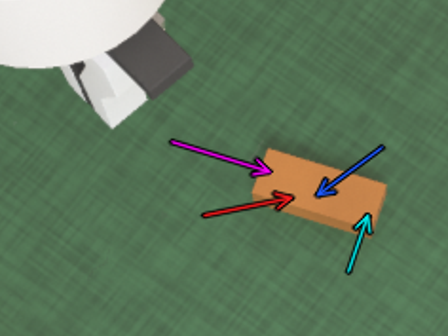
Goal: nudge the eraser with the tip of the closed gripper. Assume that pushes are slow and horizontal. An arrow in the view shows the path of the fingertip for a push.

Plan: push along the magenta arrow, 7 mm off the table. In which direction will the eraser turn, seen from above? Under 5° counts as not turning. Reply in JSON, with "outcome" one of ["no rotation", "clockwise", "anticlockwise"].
{"outcome": "no rotation"}
